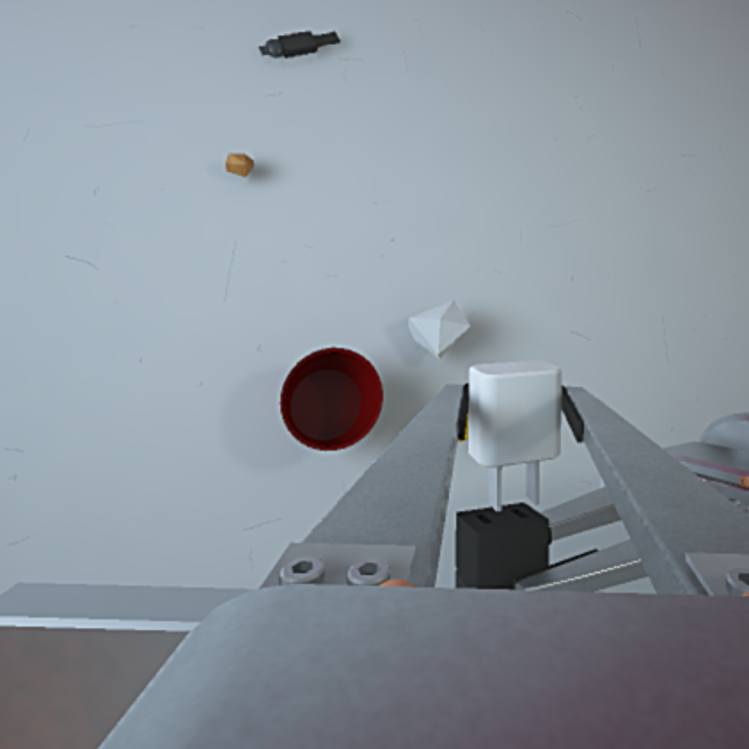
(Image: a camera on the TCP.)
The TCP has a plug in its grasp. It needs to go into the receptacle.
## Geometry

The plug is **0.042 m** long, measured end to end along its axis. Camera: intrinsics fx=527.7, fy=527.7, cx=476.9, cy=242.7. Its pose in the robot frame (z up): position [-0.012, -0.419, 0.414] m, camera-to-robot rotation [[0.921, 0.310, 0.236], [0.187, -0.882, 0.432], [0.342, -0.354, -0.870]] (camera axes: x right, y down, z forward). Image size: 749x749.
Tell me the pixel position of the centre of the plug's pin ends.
[513, 504]

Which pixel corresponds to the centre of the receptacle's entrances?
[501, 516]

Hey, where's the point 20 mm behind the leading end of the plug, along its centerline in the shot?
[514, 438]

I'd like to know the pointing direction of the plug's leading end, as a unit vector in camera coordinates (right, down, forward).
[-0.01, 1.00, -0.02]

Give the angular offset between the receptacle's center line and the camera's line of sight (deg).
71

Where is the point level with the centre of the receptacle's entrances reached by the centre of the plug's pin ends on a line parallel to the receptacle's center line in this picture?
[513, 525]

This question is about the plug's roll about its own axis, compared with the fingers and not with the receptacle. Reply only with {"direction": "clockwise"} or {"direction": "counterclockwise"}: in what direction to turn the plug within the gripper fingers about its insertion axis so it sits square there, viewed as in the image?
{"direction": "clockwise"}

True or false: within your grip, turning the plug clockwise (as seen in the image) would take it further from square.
False

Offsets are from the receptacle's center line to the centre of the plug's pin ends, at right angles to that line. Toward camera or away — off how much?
8 mm toward the camera.

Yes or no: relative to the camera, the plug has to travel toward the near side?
No

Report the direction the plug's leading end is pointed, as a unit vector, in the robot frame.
[0.29, -0.89, -0.35]

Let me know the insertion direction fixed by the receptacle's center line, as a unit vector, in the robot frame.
[0.27, -0.93, -0.23]

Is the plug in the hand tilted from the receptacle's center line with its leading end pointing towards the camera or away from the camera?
Away

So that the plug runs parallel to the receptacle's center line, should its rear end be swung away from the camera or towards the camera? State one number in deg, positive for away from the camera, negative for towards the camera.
7

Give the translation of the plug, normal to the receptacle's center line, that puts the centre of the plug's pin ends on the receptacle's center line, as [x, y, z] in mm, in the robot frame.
[-0.9, 1.8, -8.2]

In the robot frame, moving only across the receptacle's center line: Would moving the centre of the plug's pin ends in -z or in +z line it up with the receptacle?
-z

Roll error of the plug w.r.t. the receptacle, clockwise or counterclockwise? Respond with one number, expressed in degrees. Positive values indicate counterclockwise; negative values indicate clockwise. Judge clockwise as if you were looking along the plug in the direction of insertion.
-2

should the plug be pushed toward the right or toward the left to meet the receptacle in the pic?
toward the left

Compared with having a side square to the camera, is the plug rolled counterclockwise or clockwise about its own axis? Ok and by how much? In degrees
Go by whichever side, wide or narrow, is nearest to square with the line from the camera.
25° counterclockwise

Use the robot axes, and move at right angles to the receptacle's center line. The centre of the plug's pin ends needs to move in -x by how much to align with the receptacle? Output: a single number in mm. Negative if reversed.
1
